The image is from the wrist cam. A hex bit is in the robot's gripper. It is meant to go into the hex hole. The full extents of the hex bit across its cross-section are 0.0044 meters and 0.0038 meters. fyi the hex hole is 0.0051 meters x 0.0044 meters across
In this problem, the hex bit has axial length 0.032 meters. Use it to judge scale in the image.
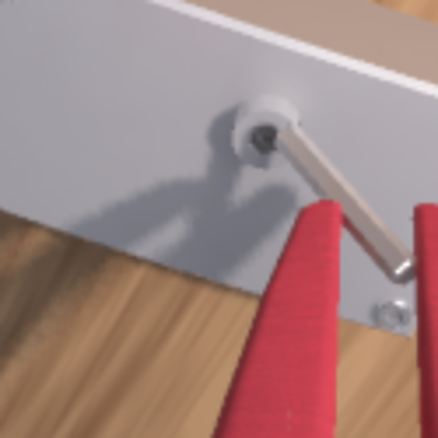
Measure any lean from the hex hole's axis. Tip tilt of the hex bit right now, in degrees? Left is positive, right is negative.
+30.4°
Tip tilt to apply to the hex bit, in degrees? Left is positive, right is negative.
-30.4°
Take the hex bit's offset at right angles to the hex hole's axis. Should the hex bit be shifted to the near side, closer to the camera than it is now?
No
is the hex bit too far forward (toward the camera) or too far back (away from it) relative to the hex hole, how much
too far forward, 4 mm
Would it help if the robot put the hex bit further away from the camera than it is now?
Yes
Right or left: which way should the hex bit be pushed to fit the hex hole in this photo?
It should be pushed to the left.
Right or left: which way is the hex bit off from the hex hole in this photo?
It's off to the right.
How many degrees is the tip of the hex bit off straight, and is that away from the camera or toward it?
9.0°, toward the camera
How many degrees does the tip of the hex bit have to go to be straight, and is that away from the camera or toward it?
9.0°, away from the camera
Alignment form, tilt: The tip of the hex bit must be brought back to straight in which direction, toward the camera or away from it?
The tip must be brought back 9.0° away from the camera.
